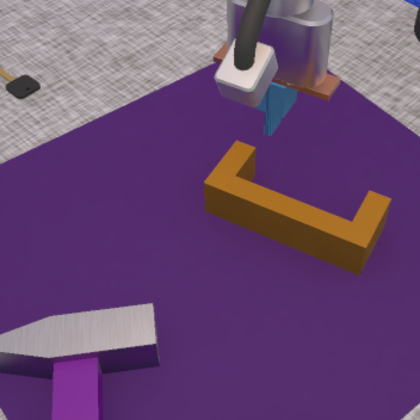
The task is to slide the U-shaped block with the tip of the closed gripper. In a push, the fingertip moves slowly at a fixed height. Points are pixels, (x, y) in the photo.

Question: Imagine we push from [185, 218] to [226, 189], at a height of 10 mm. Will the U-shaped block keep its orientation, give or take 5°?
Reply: No.
